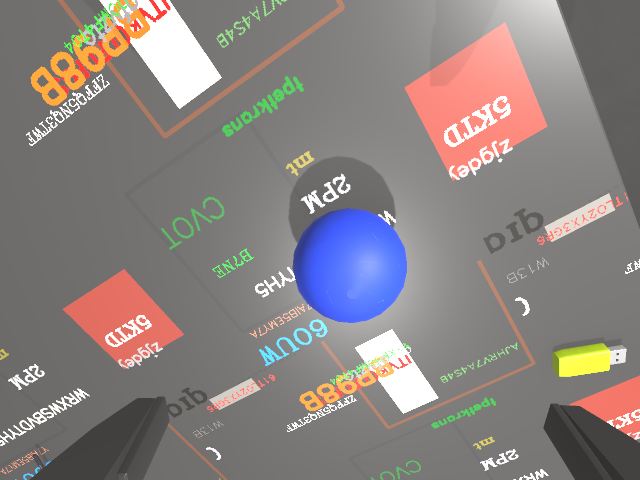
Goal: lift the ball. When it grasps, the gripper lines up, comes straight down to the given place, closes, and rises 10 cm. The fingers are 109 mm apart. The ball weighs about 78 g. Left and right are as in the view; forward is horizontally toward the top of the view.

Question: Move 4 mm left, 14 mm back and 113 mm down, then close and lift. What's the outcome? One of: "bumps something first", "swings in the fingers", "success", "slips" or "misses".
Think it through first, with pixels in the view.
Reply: Open fingertips: (238, 272) and (431, 275)
Their height above the table: 31 mm
Way in: clear.
The fingers overlap it by 32 mm from their tips.
Width at the pads: 63 mm
Once gripped, the pads press on it about 10° from head-on.
Weight: about 78 g
Center of mass: (349, 264), 6 mm horizontally from the middle of where it's gripped
The pads can hold that.
Answer: success
